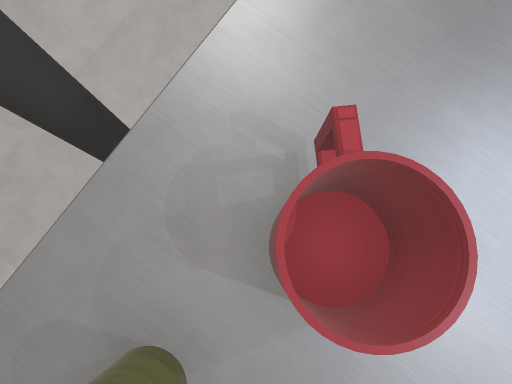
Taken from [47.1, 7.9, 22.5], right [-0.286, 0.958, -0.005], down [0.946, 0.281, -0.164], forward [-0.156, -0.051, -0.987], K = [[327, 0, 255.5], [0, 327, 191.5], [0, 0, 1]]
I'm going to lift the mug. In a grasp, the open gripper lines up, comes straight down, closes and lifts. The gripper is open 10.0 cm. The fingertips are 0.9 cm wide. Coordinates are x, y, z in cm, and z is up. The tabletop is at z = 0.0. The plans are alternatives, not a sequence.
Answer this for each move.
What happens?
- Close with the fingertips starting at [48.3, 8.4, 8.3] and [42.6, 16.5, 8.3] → It's held firmly, and lifts cleanly.
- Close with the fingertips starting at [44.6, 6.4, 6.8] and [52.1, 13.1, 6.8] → A finger catches its edge, and pushes it aside.
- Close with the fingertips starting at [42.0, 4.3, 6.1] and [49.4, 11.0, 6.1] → A finger hits the mug on the way in.
